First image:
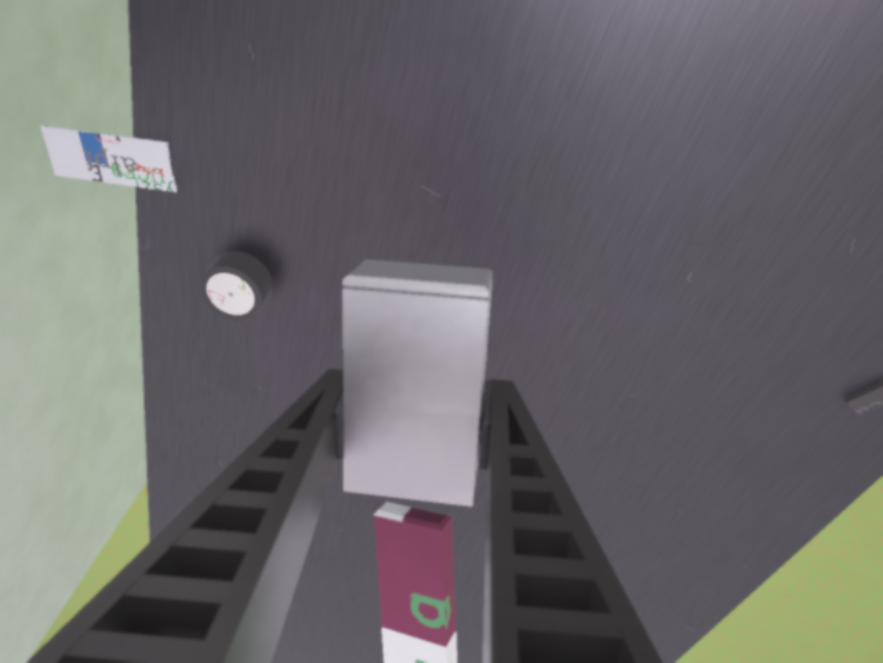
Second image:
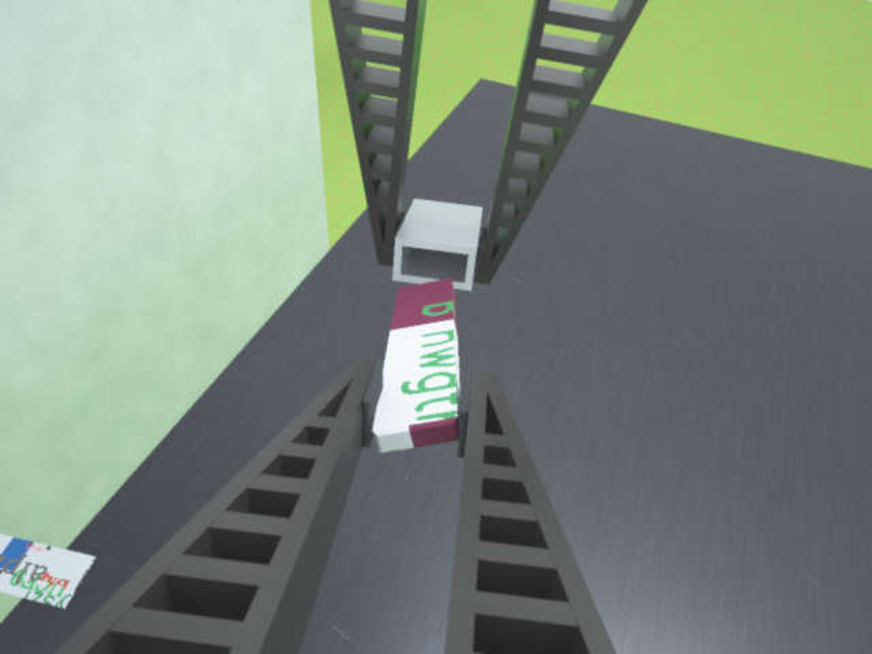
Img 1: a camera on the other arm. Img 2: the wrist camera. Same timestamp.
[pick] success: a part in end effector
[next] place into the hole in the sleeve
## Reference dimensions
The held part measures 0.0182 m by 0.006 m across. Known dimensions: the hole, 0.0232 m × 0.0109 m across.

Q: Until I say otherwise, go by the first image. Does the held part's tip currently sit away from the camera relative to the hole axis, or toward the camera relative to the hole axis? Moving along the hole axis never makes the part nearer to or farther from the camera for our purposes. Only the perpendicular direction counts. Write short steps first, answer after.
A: The first image: tip at (412, 512), hole at (413, 478)
The second image: tip at (426, 290), hole at (433, 264)
Let g be the gap along the axis, d the offset away from the first image's camera, and s the offset to the right in the first image
s ≈ 0.0 mm
In the first image it looks 8.1 mm out along the axis: 0.84 g - 0.54 d = 8.1
In the second image it looks 8.8 mm out along the axis: 0.39 g + 0.92 d - 0.02 s = 8.8
Solving: g = 12.4 mm, d = 4.3 mm
Final answer: away

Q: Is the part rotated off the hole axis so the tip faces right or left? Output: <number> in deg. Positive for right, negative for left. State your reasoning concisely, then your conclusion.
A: Tip at (412, 512)
30 mm back along its center line: (417, 616)
If it were straight, that would be at (408, 610)
The difference has a component of 9.6 px right
At about 3.88 px/mm, that's 9.6 / 3.88 = 2.5 mm
Its rear end leans asin(2.5 / 30) = 5° that way, so its tip points left
Final answer: -5

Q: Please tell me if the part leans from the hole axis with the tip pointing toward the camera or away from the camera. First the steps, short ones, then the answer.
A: Tip at (412, 512)
30 mm back along its center line: (417, 616)
If it were straight, that would be at (408, 610)
The difference has a component of 6.1 px toward the camera
At about 2.96 px/mm, that's 6.1 / 2.96 = 2.1 mm
Its rear end leans asin(2.1 / 30) = 4° that way, so its tip points away from the camera
Final answer: away

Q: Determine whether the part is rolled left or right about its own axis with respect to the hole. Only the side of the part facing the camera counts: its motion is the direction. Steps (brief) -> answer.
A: Across its tip, its midline runs from (382, 506) to (443, 519)
Matched to the hole, that would run from (379, 511) to (445, 514)
So it's rolled about 17° left
Final answer: left

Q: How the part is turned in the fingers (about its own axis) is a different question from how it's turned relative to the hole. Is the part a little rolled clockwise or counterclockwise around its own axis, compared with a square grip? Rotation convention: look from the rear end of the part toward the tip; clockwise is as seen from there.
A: counterclockwise

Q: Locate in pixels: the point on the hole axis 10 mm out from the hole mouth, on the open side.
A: (412, 515)

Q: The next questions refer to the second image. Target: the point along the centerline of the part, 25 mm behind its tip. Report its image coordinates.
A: (424, 321)

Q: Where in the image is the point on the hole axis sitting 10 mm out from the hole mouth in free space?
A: (430, 275)

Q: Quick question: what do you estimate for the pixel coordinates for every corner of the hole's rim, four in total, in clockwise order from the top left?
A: (402, 245), (468, 254), (464, 283), (400, 274)

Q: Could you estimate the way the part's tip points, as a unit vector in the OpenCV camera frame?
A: [0.01, -0.43, 0.90]

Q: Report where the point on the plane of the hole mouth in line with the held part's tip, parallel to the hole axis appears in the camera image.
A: (430, 275)

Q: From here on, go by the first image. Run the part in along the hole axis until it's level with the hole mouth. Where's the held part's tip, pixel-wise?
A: (414, 468)
